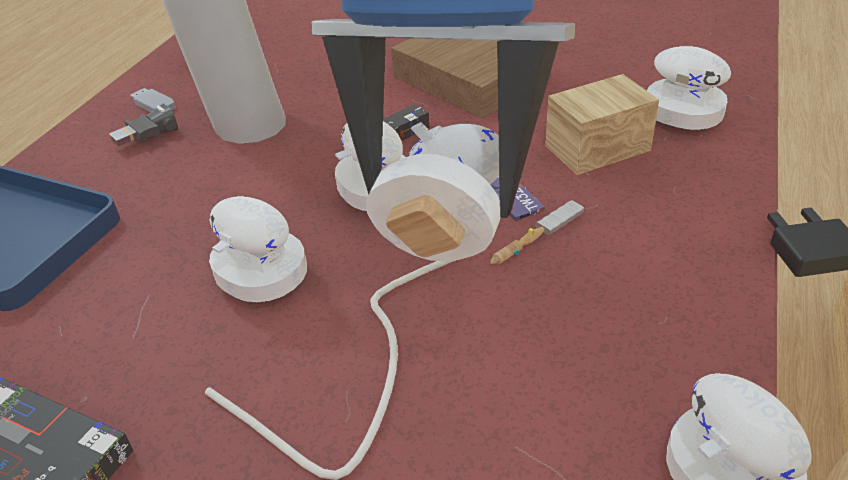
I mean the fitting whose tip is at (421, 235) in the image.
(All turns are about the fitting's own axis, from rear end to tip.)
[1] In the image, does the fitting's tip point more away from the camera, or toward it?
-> Toward

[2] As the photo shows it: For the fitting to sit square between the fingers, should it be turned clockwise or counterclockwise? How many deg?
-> 31° clockwise
